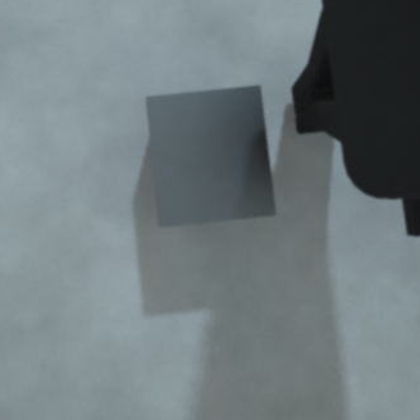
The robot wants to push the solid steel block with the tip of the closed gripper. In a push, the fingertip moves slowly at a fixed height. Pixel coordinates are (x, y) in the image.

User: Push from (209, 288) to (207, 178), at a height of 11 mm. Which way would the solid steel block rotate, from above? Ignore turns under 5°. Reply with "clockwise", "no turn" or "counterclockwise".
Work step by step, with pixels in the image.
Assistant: In the image, it goes mostly up.
The center of mass is at (208, 160).
The push's line passes through the center of mass.
Pushing up, through the center of mass, slides it with almost no turn.
Answer: no turn
